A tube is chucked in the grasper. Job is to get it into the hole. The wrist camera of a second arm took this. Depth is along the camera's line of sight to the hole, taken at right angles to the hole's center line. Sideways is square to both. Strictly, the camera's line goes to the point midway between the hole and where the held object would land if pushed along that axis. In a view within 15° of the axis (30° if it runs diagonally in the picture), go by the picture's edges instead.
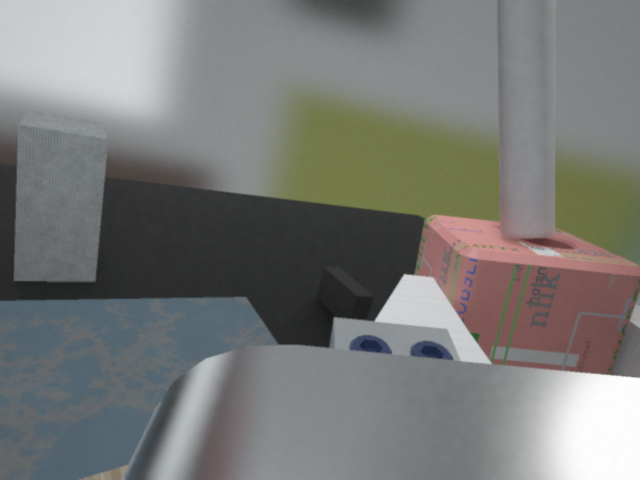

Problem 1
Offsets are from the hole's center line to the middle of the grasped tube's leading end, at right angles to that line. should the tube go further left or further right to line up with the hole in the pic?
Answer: further right
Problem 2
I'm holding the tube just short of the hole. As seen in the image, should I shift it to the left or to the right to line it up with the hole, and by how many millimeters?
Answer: To the right, 3.4 mm
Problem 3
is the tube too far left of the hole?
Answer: yes
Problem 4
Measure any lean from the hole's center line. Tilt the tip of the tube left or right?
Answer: Left
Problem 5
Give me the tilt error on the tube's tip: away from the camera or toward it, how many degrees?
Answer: Toward the camera, 4°
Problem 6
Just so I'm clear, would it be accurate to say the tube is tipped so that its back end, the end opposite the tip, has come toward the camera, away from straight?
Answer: No
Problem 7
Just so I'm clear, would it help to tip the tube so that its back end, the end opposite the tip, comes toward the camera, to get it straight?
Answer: Yes
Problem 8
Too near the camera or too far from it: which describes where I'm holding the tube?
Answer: Too near the camera.
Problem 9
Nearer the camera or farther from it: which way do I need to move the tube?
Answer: Farther from it.
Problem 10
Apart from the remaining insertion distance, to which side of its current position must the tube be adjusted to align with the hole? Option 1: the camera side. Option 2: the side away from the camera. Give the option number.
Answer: 2
